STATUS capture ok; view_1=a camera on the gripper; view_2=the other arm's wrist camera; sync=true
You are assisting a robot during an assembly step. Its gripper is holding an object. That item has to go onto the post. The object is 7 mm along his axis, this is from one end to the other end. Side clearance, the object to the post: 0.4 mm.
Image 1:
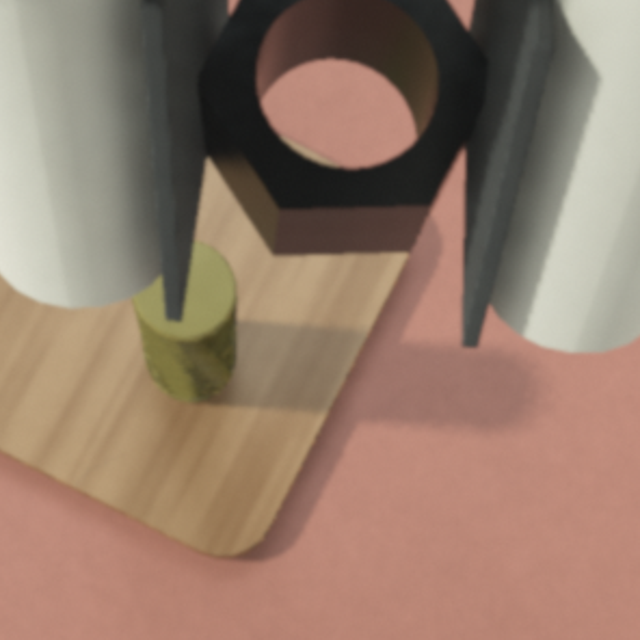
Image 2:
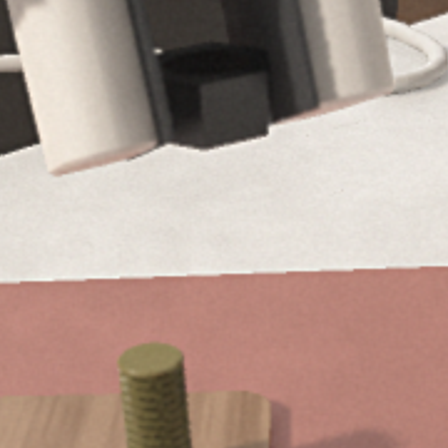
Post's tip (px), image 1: (184, 288)
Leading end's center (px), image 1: (334, 139)
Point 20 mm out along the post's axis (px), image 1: (173, 165)
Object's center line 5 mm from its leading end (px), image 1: (344, 95)
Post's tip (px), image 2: (150, 357)
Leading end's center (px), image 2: (209, 126)
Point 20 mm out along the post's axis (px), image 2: (133, 193)
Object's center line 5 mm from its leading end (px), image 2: (206, 79)
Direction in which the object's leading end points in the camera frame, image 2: [0.07, 0.83, 0.55]
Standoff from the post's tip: 26 mm
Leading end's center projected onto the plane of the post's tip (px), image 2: (223, 342)
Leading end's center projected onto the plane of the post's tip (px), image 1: (304, 304)

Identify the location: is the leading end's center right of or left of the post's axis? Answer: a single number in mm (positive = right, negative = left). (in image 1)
+9

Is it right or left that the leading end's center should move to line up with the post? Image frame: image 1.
Left

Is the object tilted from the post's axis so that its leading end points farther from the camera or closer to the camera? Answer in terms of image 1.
Farther

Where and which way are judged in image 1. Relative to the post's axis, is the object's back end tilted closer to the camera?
Yes

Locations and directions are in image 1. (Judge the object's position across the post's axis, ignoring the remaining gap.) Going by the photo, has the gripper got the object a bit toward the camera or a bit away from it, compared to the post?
A bit toward the camera, 1 mm.

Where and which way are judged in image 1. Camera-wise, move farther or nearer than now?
Farther
